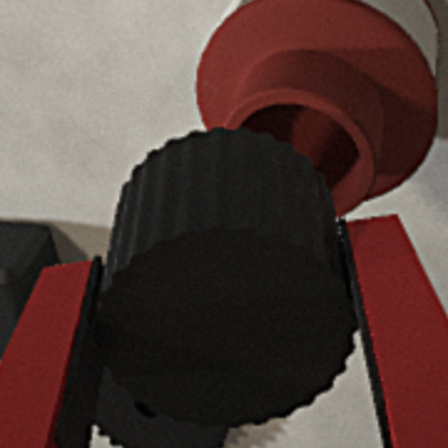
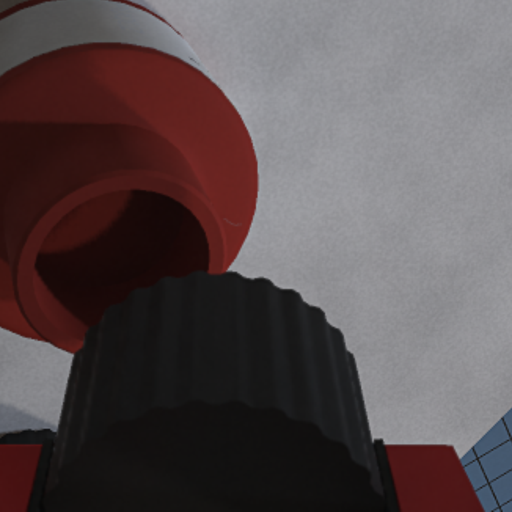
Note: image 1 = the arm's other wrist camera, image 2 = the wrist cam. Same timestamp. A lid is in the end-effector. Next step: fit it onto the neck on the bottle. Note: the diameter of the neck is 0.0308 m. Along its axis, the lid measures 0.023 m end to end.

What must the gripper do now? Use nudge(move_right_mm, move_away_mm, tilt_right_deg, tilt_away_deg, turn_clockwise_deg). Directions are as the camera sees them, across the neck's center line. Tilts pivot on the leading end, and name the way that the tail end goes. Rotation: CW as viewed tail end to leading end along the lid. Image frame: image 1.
nudge(8.2, 1.7, -15, 6, 0)

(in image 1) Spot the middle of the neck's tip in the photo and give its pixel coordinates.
(295, 159)

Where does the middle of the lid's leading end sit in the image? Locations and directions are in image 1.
(225, 220)

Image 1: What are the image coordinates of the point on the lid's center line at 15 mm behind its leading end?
(225, 289)

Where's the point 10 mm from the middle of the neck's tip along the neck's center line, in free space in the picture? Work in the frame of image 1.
(285, 193)

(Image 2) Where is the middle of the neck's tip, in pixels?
(123, 269)

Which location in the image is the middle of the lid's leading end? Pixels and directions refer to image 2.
(213, 397)

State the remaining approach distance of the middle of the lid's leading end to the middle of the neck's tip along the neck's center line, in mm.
23.3 mm

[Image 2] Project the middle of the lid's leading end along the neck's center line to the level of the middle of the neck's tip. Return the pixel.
(170, 291)

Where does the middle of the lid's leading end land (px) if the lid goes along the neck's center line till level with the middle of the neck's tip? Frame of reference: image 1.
(257, 137)
